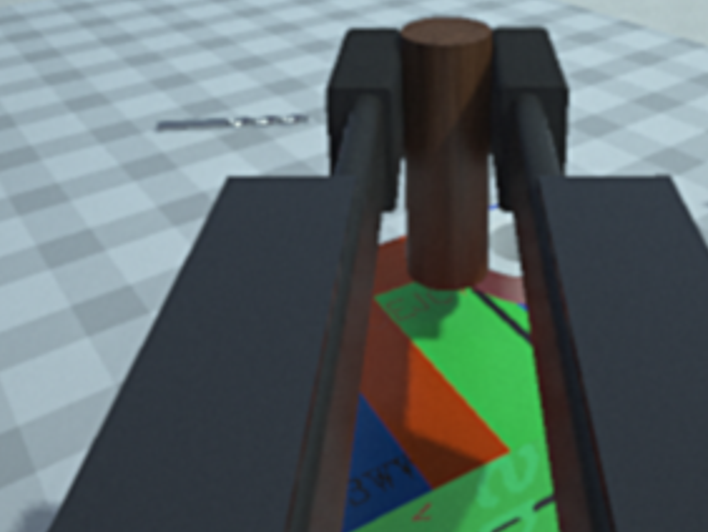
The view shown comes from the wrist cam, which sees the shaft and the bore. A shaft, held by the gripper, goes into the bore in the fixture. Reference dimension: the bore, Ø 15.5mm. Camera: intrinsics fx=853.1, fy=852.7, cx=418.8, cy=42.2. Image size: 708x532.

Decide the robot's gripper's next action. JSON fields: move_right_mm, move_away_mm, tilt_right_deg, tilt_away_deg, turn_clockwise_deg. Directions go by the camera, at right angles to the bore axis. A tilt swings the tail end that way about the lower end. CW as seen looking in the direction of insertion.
{"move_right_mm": 14.7, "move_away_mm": 15.0, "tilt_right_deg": 0, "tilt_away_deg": 0, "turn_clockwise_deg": 0}

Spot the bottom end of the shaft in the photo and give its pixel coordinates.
[447, 266]

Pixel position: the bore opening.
[527, 238]

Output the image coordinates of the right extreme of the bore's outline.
[568, 239]

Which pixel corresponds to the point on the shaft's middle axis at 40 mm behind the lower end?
[446, 55]

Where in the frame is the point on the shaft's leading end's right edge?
[489, 268]

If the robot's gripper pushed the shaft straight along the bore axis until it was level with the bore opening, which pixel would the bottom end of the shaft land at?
[447, 281]
